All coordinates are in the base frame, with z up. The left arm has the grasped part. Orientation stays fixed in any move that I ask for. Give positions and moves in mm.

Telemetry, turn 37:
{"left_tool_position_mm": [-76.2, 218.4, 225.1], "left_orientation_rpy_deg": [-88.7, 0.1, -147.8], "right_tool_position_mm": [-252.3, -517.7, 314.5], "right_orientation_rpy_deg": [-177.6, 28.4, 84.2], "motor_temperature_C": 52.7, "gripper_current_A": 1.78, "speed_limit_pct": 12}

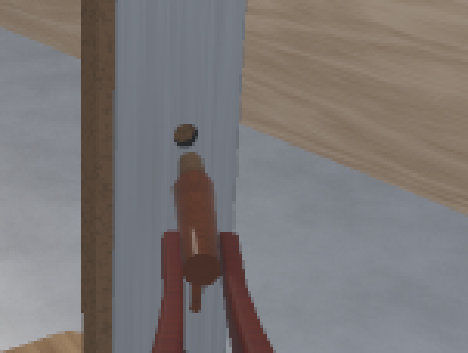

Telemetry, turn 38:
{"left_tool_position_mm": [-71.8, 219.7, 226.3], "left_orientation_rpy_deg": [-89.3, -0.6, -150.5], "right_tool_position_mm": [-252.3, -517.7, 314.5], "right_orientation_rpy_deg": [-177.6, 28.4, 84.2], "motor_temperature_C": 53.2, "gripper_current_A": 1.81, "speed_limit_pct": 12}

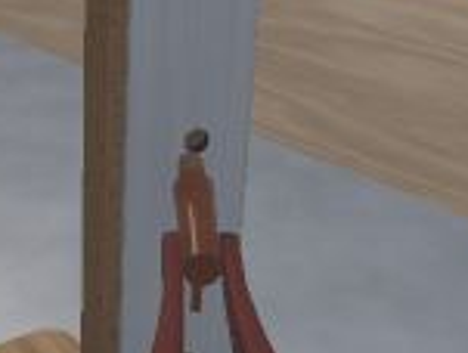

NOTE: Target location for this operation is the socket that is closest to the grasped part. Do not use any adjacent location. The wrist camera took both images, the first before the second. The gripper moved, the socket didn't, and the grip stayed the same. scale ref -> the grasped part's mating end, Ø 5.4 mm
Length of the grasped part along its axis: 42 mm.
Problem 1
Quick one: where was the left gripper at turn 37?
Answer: [-76.2, 218.4, 225.1]

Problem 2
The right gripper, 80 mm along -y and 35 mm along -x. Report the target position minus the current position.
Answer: [-35.0, -80.0, 0.0]
